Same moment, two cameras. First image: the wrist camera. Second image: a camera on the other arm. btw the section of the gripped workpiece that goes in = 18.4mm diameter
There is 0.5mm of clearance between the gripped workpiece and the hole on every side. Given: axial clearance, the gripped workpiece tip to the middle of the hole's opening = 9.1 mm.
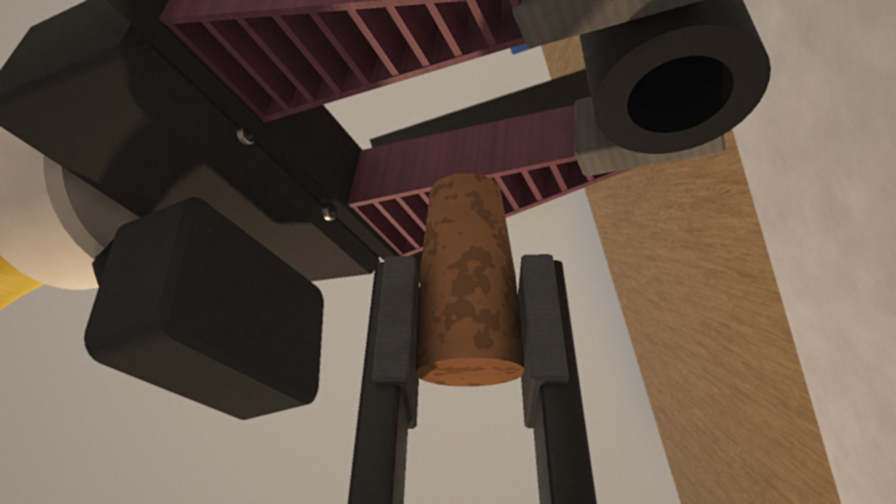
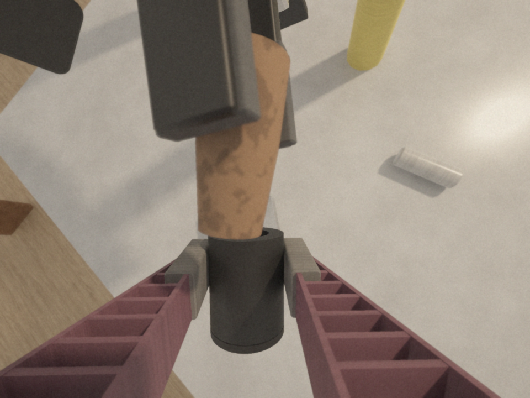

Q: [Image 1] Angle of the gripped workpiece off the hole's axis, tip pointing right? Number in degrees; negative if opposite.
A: 1

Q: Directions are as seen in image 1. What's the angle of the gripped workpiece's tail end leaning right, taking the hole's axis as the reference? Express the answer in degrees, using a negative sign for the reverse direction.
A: -1

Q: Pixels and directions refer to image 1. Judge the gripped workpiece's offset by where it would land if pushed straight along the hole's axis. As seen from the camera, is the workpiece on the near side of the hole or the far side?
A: far

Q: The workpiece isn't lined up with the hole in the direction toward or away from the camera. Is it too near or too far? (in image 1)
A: Too far

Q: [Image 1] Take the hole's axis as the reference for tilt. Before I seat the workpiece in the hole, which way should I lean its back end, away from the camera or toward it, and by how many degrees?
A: Toward the camera, by 7 degrees.
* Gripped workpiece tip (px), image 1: (465, 193)
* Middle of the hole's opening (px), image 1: (679, 97)
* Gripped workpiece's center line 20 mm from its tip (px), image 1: (467, 282)
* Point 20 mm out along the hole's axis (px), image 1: (704, 177)
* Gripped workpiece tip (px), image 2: (230, 230)
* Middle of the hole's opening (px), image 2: (246, 232)
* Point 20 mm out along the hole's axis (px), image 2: (245, 185)
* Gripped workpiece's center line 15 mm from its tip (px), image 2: (236, 165)
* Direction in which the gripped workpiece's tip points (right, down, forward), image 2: [-0.10, 0.99, 0.11]
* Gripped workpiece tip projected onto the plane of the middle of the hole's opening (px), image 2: (231, 268)
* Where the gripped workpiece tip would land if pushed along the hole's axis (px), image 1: (464, 159)
